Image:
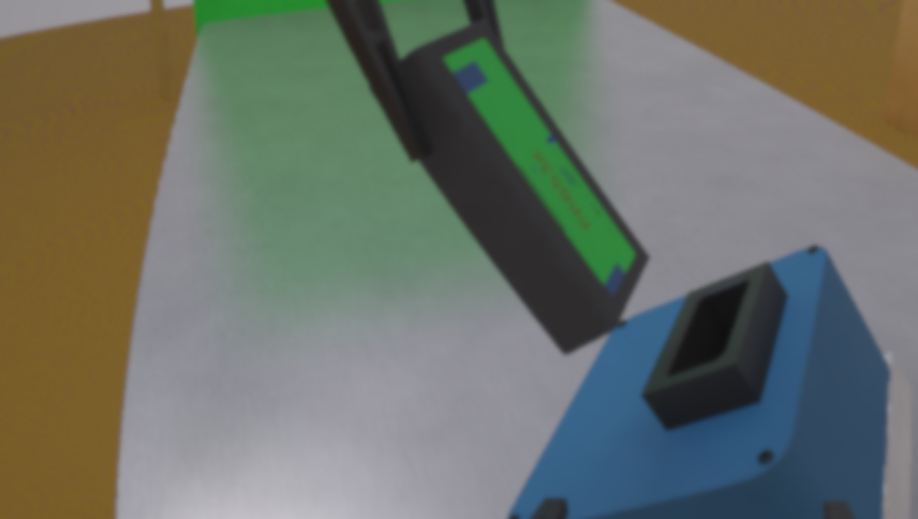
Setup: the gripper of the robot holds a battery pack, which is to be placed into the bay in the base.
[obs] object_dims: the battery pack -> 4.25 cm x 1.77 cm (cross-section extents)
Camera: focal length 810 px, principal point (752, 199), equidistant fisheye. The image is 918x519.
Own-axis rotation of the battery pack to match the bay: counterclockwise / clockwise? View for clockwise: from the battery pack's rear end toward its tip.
clockwise
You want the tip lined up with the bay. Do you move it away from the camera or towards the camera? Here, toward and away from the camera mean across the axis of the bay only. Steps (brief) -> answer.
Tip at (609, 303), bay at (708, 323)
Gap along the axis ≈ 23.8 mm
Pushed straight in, it lands at (655, 371)
Its miss has a component of 11.7 px towards the camera
Scale that way ≈ 1.41 px/mm
Offset = 11.7 / 1.41 = 8.3 mm
Answer: away
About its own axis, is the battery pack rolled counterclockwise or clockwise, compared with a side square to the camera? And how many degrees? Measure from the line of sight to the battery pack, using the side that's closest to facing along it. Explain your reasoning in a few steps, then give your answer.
Across its tip, its midline runs from (585, 316) to (634, 290)
Square to the camera, that would run from (584, 322) to (634, 284)
So it's rolled about 29° clockwise
Answer: 29° clockwise
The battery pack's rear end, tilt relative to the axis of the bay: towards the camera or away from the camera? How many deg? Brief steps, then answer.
If it were straight, the battery pack would be seen about 72° from end-on
It's seen about 75° from end-on
Its rear end leans 75 - 72 = 3° away from the camera, so its tip points towards the camera
Answer: 3° away
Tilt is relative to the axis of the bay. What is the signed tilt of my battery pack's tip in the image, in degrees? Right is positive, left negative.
4°
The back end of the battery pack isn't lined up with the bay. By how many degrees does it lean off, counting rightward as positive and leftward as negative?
-4°
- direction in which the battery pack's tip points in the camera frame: [0.53, 0.80, 0.26]
